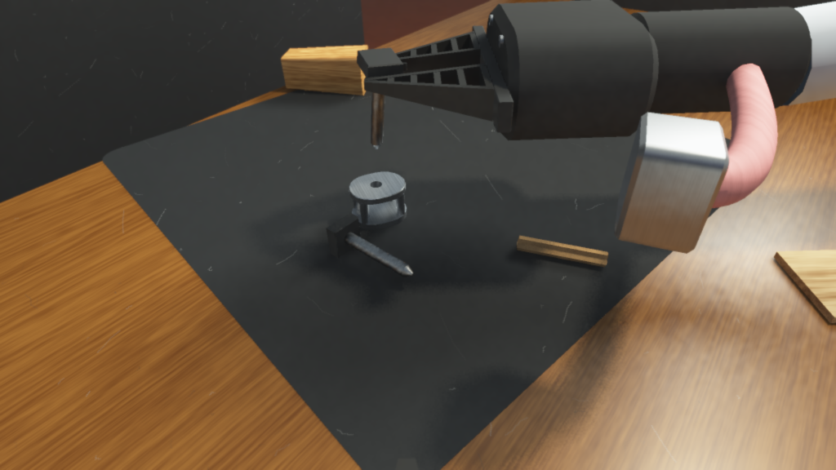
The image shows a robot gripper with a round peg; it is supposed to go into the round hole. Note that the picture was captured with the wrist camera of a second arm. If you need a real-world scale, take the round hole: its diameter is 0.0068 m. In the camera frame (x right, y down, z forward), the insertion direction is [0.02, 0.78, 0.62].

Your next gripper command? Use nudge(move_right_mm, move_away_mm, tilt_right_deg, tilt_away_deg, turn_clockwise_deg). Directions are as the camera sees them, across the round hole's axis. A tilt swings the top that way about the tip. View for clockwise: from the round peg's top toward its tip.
nudge(-1.8, -2.9, -6, 6, 0)
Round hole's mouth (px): (376, 184)
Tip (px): (376, 148)
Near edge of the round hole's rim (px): (376, 187)
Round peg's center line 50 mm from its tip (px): (379, 60)
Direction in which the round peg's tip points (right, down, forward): [-0.09, 0.71, 0.70]
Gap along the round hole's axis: 21.3 mm
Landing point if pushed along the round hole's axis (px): (379, 181)
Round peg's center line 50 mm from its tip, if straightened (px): (368, 55)
